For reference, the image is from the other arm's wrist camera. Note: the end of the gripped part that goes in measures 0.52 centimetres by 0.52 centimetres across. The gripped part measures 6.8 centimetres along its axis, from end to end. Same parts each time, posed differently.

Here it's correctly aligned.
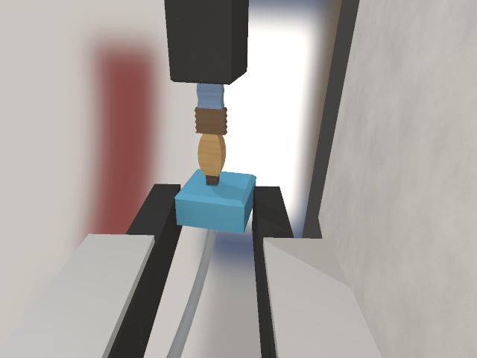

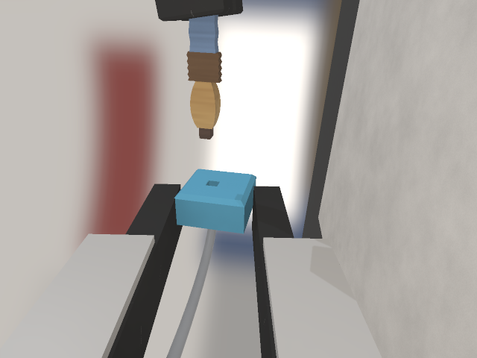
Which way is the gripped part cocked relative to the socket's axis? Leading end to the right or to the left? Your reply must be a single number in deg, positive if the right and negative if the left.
0

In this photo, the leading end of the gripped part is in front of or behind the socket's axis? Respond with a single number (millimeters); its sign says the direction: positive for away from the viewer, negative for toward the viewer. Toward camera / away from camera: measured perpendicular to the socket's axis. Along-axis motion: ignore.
3

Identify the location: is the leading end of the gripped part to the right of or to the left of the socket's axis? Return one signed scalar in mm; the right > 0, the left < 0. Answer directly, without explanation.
-2
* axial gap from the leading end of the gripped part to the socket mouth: 22 mm

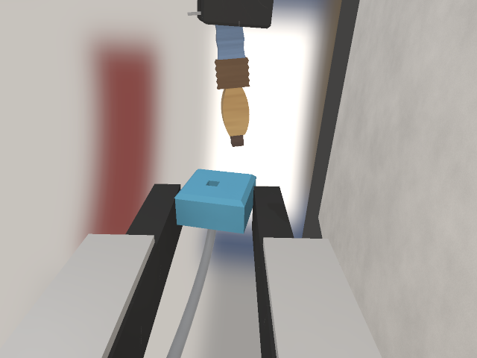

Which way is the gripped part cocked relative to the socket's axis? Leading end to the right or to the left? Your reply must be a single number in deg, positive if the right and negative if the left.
4

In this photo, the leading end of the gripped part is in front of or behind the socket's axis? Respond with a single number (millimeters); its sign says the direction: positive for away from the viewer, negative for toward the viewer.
-2

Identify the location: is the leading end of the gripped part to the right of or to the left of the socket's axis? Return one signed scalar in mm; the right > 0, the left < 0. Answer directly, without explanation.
11
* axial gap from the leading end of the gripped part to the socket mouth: 20 mm

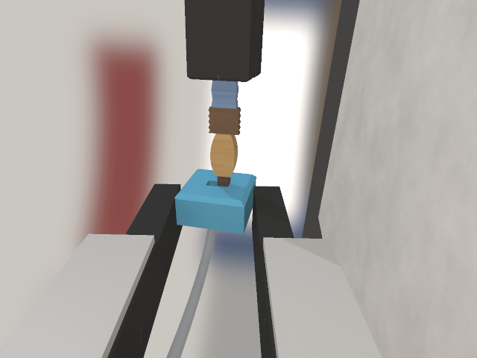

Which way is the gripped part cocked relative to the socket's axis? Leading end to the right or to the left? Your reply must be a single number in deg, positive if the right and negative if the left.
-1

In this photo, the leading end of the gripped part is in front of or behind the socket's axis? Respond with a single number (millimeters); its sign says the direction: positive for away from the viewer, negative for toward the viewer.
-2

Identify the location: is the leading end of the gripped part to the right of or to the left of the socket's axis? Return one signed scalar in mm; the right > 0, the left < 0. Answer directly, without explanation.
5
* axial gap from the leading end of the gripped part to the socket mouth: 0 mm

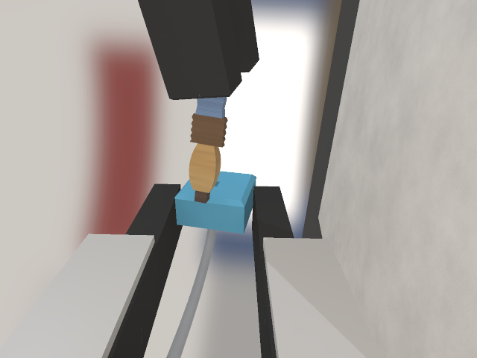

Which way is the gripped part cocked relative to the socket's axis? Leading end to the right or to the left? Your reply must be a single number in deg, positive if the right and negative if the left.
-7

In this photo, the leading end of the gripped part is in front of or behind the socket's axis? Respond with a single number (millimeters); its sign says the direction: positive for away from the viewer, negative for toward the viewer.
-18

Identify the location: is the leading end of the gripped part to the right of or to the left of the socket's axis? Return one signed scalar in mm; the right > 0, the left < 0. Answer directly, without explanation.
-5
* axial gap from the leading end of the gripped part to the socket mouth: 1 mm

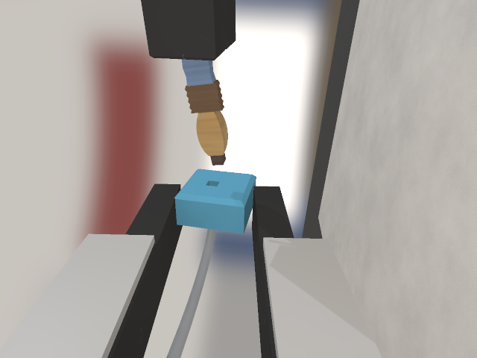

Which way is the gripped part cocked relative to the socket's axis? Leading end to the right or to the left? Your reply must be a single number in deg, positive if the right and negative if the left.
10

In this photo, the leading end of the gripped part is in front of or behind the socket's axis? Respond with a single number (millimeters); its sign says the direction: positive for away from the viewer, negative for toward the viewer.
-3

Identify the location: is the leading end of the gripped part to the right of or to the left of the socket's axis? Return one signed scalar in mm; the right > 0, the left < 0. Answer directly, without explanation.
3
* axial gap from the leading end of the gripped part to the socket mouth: 12 mm

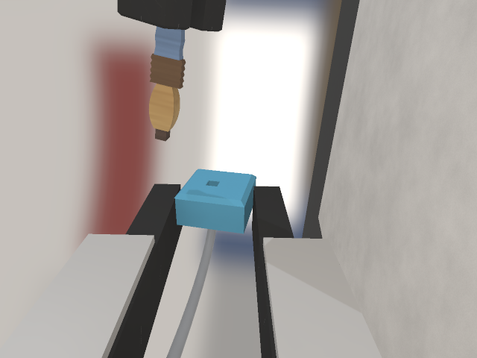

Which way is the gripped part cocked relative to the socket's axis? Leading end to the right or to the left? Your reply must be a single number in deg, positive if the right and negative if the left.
-9

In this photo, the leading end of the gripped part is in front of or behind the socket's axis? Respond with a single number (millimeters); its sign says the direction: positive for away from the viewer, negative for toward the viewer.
9

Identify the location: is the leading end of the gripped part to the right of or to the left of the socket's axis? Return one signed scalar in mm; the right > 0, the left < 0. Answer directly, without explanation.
-22
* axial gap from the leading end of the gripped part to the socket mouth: 21 mm

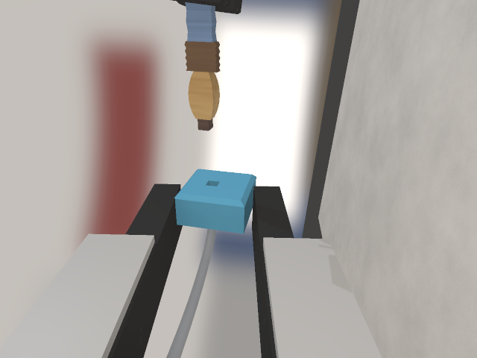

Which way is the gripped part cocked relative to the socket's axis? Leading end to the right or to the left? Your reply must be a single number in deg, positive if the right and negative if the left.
0

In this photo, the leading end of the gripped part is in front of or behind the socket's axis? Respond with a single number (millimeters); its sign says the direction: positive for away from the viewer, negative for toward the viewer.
3

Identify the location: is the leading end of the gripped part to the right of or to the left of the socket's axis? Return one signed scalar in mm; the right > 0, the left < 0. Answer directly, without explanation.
-3
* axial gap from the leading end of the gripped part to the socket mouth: 26 mm
